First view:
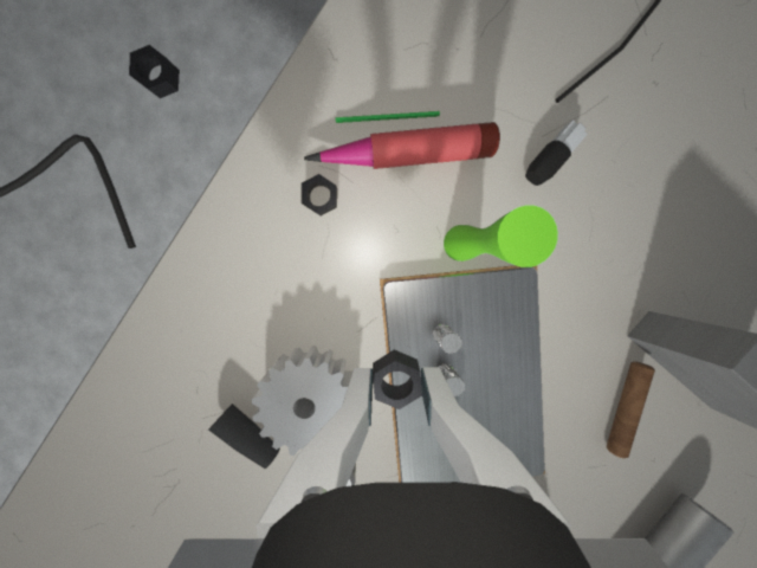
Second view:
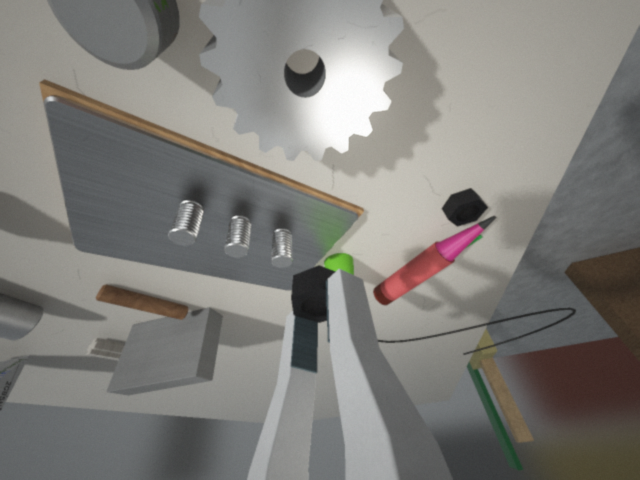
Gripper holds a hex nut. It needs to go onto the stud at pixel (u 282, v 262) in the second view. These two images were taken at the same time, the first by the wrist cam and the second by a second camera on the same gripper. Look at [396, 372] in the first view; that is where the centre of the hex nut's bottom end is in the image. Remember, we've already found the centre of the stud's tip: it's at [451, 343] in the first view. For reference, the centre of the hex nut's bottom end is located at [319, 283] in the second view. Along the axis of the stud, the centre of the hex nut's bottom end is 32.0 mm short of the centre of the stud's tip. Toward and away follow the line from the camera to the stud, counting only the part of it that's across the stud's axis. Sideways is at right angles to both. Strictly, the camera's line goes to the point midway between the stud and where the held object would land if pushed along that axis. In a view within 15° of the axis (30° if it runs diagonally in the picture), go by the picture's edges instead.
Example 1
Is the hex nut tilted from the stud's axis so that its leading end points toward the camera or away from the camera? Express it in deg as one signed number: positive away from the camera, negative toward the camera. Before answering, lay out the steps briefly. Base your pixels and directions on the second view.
If it were straight, the hex nut would be seen about 60° from end-on
It's seen about 52° from end-on
Its tail end leans 60 - 52 = 8° toward the camera, so its leading end points away from the camera
Final answer: 8

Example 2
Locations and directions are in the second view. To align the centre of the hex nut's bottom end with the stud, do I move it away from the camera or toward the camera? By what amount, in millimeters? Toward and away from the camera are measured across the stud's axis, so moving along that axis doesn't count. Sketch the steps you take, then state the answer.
The second view: leading end at [319, 283], stud at [282, 262]
The first view: leading end at [396, 372], stud at [451, 343]
Let g be the gap along the axis, d the offset away from the second view's camera, and s the offset to the right in the second view
s ≈ 16.4 mm
In the second view it looks 8.4 mm out along the axis: 0.82 g + 0.58 d - 0.04 s = 8.4
In the first view it looks -26.1 mm across the axis (right is positive): 0.98 d + 0.18 s = -26.1
Solving: g = 32.0 mm, d = -29.6 mm
Final answer: 29.6 mm away
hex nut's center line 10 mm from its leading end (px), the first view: [397, 385]
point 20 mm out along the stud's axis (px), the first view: [463, 356]
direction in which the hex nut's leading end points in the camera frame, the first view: [0.01, -0.25, 0.97]
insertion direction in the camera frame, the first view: [-0.04, -0.11, 0.99]
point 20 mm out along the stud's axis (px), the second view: [281, 294]
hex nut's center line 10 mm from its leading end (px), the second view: [319, 306]
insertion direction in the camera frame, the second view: [-0.09, -0.76, 0.64]
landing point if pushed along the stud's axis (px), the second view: [313, 223]
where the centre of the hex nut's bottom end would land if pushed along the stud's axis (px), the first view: [390, 348]

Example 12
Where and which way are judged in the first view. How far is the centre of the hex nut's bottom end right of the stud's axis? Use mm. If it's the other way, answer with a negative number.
-30.2

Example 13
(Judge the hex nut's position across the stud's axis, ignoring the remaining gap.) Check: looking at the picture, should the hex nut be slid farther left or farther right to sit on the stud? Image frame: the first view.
Farther right
